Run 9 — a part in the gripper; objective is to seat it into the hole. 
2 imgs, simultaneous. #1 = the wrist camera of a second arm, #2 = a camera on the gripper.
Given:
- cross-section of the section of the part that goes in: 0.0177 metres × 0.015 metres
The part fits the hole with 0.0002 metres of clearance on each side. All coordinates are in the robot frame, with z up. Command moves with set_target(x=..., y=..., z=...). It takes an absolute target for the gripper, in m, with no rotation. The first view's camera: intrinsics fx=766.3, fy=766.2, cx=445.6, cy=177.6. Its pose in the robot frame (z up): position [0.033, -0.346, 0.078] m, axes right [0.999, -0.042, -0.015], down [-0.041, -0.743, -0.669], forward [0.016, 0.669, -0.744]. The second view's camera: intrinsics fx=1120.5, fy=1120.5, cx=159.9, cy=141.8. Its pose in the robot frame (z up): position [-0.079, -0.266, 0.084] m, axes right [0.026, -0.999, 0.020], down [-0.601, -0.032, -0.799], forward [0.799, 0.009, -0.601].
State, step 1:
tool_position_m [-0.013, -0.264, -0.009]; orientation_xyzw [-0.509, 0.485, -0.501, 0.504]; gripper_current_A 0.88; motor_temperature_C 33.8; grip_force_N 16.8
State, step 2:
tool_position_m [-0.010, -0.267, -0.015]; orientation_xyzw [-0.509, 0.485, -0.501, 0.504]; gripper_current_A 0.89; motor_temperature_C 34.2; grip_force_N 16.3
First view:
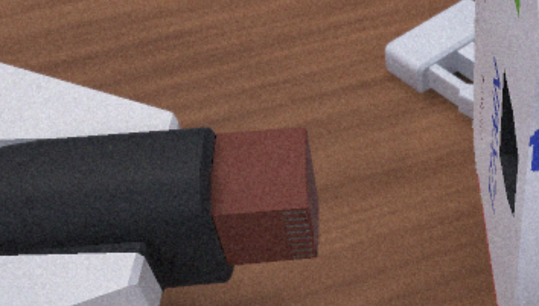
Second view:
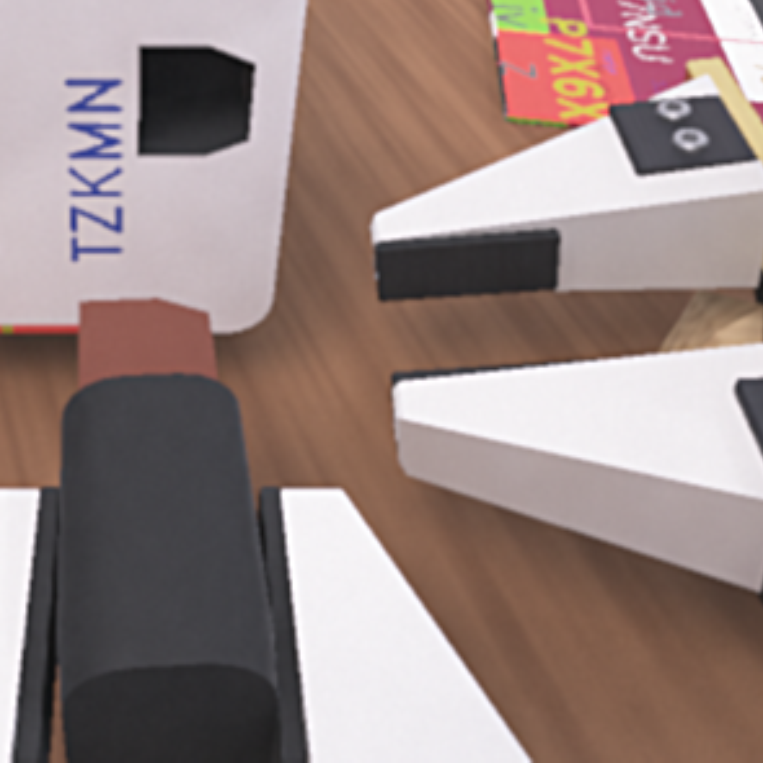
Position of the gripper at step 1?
[-0.013, -0.264, -0.009]
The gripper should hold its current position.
set_target(x=-0.010, y=-0.267, z=-0.015)
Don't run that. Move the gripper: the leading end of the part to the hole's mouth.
set_target(x=0.021, y=-0.272, z=0.000)
